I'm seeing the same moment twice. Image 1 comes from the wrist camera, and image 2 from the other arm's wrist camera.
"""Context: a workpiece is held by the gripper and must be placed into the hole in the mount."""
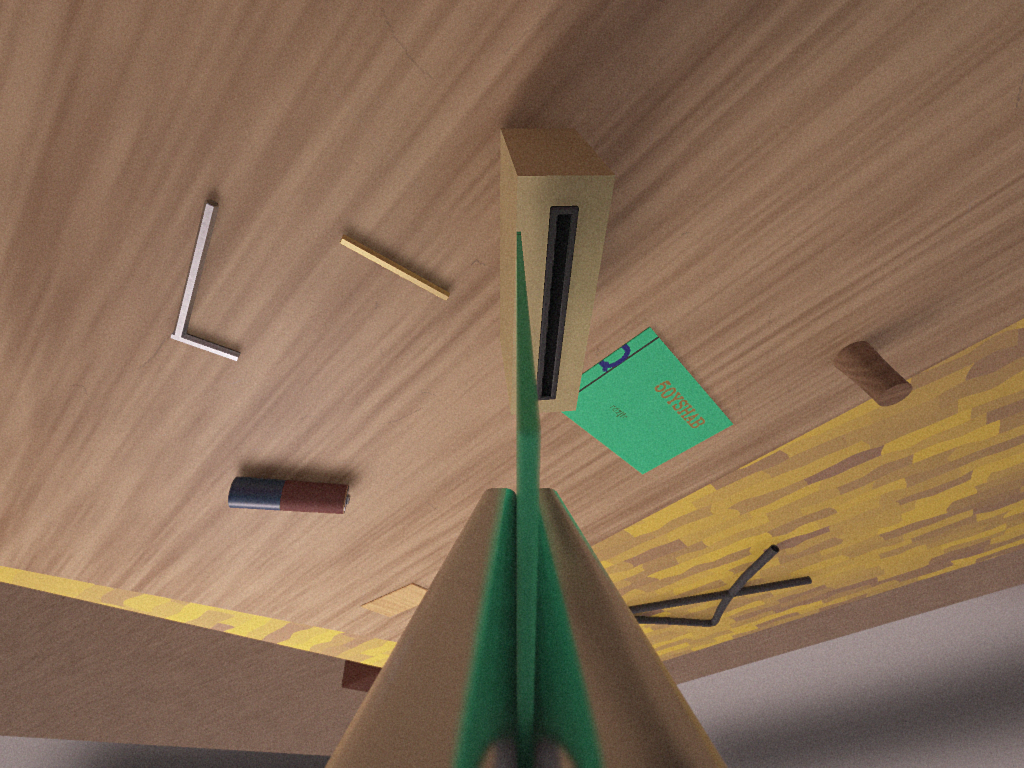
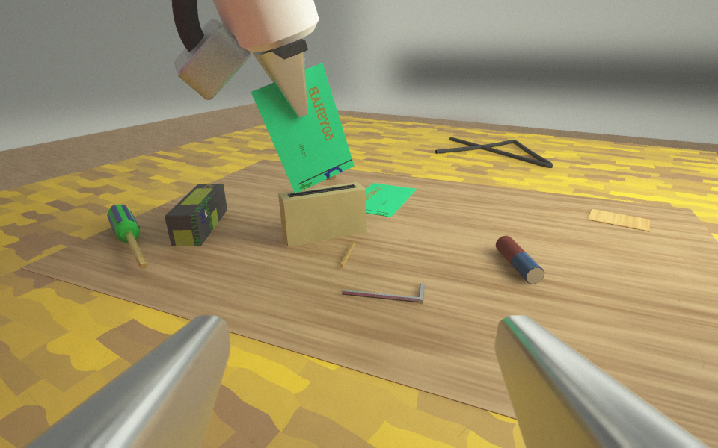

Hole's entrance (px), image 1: (554, 320)
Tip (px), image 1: (518, 349)
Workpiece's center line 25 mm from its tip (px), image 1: (518, 393)
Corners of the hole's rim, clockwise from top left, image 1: (558, 215), (571, 215), (551, 396), (541, 397)
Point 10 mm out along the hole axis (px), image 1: (561, 343)
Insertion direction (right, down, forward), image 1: [-0.11, -0.67, 0.73]
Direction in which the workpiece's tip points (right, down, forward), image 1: [0.00, -0.42, 0.91]
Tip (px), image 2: (325, 179)
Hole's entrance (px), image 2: (322, 190)
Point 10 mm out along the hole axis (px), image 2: (322, 178)
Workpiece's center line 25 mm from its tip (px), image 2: (315, 153)
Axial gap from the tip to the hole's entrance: 0.0127 m
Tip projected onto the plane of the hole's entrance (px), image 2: (325, 194)
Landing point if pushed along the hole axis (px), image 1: (512, 319)
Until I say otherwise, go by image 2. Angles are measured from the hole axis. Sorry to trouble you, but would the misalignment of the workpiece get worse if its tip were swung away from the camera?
Yes
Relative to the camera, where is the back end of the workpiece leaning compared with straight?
Toward the camera
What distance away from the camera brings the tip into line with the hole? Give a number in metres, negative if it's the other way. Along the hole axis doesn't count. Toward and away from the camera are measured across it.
0.0109
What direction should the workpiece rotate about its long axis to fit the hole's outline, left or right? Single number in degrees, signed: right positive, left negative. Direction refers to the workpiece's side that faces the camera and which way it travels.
-1
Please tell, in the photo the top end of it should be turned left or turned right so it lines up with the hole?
right
